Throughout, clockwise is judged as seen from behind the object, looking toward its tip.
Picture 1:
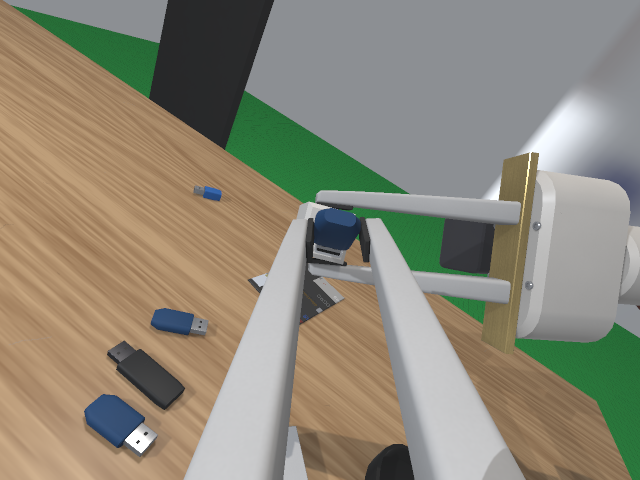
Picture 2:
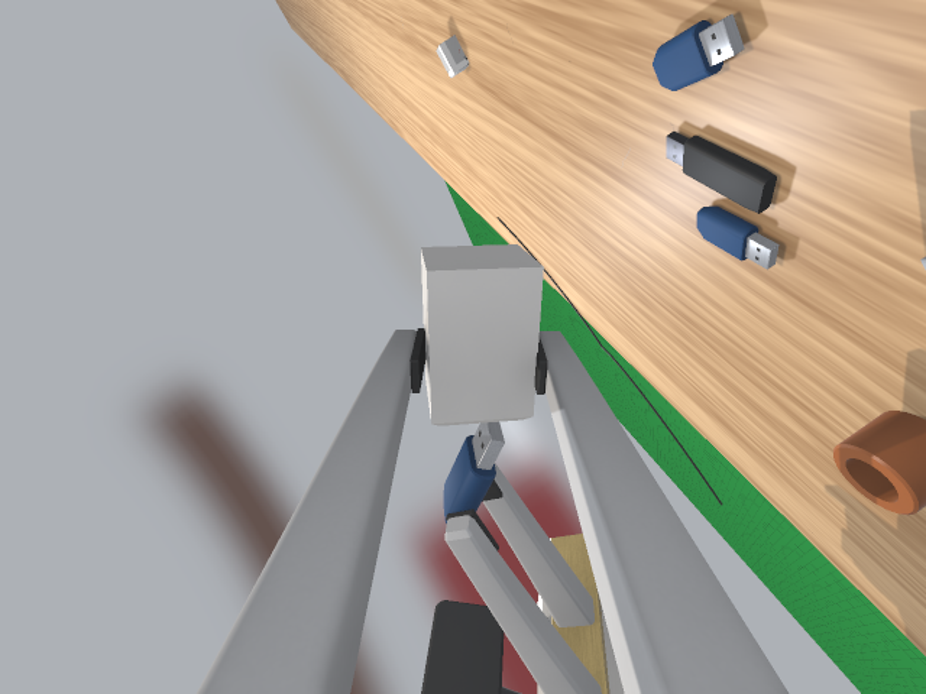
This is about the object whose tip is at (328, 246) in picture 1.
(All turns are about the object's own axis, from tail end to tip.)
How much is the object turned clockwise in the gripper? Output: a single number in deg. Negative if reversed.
13

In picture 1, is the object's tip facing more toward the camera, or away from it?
Away
